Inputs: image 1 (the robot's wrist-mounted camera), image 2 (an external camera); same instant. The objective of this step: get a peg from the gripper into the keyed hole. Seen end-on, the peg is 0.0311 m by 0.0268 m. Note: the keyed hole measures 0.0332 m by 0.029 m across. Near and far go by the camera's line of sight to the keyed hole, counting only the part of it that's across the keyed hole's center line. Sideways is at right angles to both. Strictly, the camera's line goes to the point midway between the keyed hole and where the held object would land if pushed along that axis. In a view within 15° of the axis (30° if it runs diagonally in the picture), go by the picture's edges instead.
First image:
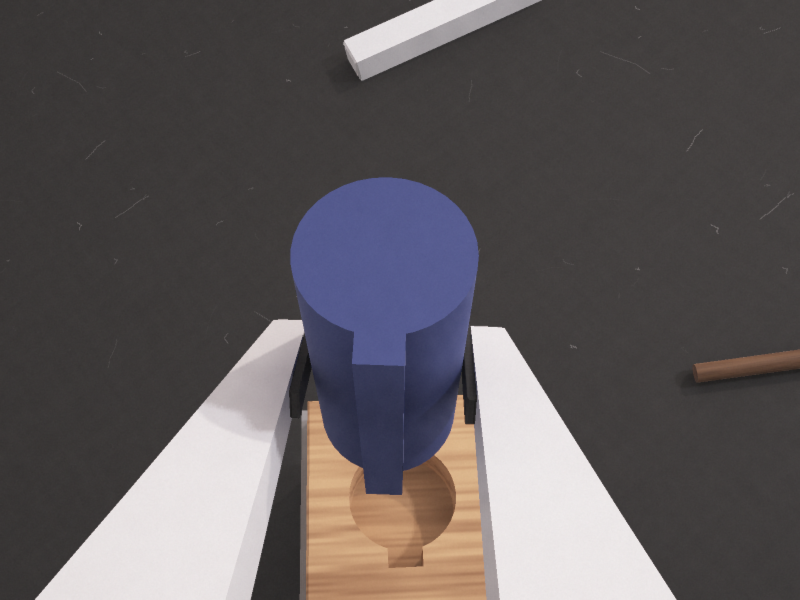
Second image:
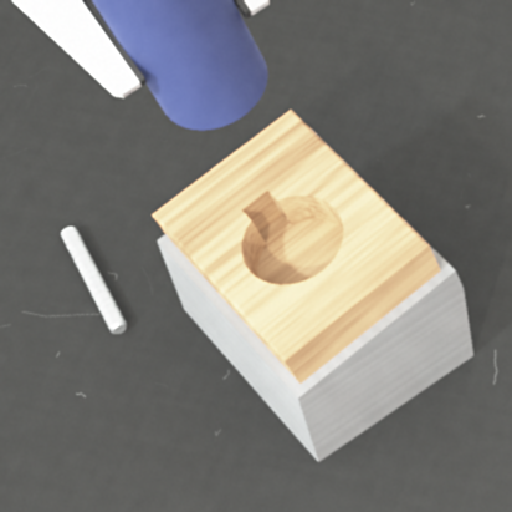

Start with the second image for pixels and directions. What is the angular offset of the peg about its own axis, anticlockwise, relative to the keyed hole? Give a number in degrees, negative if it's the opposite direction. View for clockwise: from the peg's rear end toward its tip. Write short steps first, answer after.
Across its tip, its midline runs from (166, 114) to (260, 54)
Matched to the keyed hole, that would run from (169, 117) to (257, 51)
So it's rolled about 5° clockwise
Final answer: -5
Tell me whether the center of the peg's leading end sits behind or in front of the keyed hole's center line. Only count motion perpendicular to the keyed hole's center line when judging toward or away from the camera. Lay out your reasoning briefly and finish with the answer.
The second image: tip at (213, 84), keyed hole at (292, 239)
The first image: tip at (388, 408), keyed hole at (402, 495)
Let g be the gap along the axis, d the offset away from the second image's camera, and s the offset to the right in the second image
s ≈ 3.1 mm
In the second image it looks 41.0 mm out along the axis: 0.61 g + 0.79 d = 41.0
In the first image it looks 17.1 mm out along the axis: 0.29 g - 0.95 d + 0.11 s = 17.1
Solving: g = 64.5 mm, d = 2.1 mm
Final answer: behind
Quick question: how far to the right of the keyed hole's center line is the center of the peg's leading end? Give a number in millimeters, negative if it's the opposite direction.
3.1
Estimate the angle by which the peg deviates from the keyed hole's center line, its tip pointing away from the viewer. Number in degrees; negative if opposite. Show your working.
If it were straight, the peg would be seen about 44° from end-on
It's seen about 44° from end-on
Its rear end leans 44 - 44 = 0°
Final answer: 0
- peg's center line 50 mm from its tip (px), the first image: (385, 280)
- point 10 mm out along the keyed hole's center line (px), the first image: (402, 484)
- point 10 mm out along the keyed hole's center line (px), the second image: (280, 219)
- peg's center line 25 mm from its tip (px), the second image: (173, 16)
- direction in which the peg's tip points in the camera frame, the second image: [0.14, 0.47, 0.87]
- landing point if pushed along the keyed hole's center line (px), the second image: (299, 229)
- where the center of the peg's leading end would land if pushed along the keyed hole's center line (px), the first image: (390, 501)
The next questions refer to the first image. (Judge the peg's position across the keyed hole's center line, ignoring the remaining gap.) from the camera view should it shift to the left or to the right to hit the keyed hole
to the right
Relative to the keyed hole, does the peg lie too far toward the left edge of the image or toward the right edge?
It lies too far toward the left edge.
